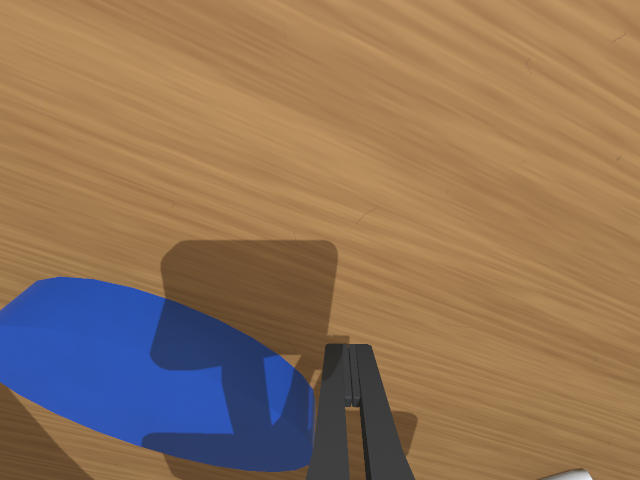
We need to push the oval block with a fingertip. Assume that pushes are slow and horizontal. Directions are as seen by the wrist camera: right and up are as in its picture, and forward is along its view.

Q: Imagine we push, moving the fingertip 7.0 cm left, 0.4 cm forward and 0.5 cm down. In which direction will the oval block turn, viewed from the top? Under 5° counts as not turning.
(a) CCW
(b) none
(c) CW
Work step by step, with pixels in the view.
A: The push goes from (347, 347) to (149, 357).
In the view, it goes mostly left.
The center of mass is at (176, 383). Projected to the push's height, it's at (168, 400).
The push's line passes above the center of mass.
Pushing left, above the center of mass, turns it counterclockwise.
Answer: a

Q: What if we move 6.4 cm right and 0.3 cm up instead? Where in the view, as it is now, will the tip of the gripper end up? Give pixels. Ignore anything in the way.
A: (532, 339)

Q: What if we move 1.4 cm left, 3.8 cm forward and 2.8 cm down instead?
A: (310, 381)
